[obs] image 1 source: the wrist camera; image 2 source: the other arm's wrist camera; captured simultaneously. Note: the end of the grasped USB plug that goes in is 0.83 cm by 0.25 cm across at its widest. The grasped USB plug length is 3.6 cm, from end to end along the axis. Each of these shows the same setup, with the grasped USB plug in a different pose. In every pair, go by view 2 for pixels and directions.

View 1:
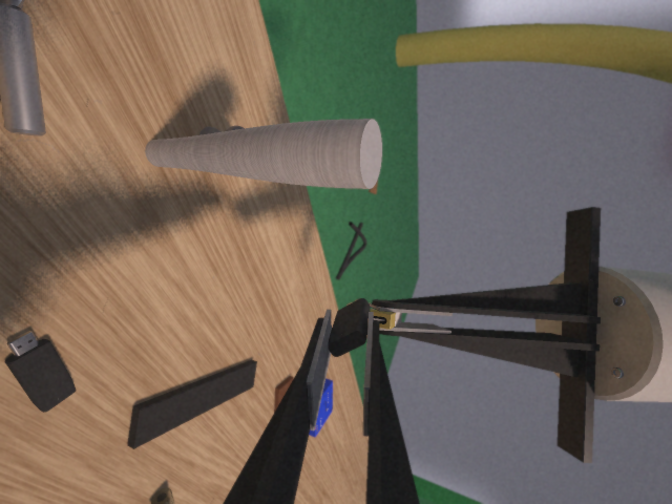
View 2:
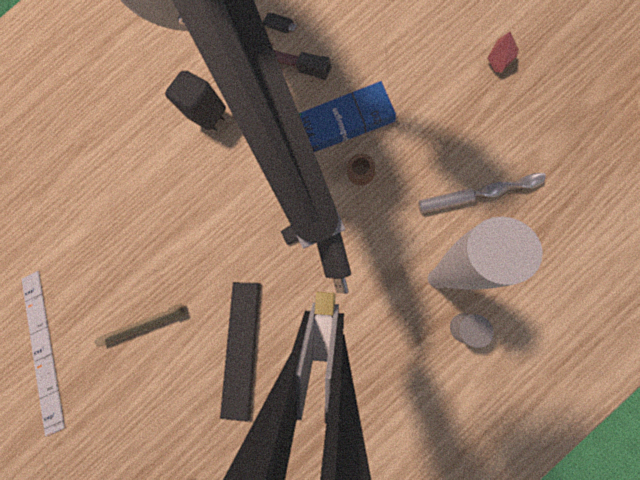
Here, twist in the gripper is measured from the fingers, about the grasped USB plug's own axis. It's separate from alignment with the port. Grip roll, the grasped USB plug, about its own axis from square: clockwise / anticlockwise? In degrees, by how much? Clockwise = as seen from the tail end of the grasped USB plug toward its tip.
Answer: 32 degrees anticlockwise

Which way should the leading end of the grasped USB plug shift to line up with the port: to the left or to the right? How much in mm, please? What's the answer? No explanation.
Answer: 6 mm left

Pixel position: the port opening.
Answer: [326, 292]

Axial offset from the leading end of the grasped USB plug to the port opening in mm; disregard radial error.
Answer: 1 mm

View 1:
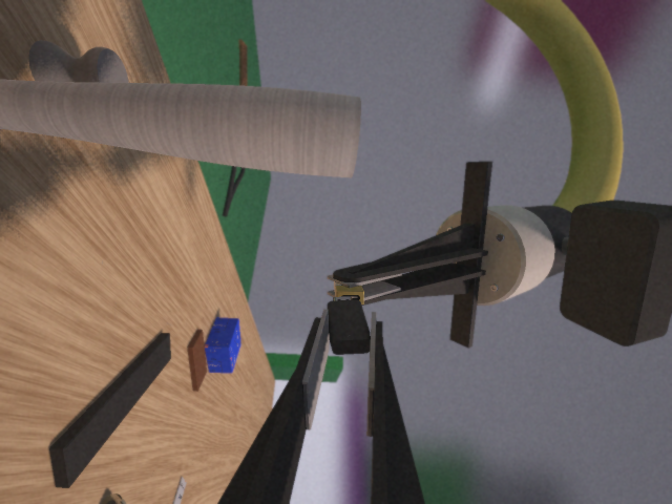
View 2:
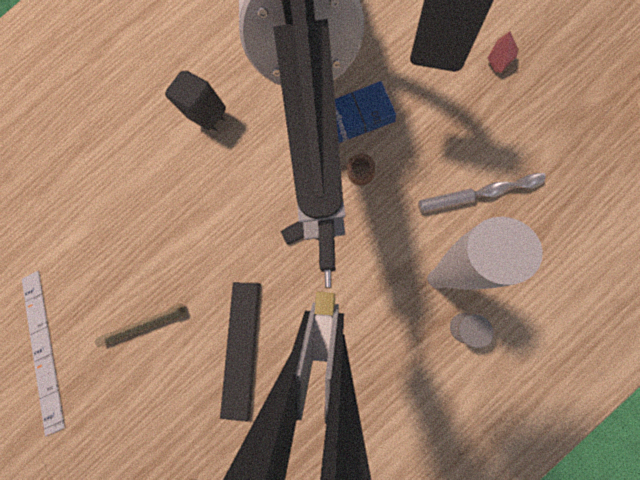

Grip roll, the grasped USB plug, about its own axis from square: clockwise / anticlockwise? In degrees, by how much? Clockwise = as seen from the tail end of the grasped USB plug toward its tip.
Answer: 1 degree anticlockwise

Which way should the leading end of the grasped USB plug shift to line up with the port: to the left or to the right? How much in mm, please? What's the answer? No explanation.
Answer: 1 mm left

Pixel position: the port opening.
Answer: [326, 292]

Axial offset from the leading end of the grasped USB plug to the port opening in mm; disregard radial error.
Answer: 2 mm
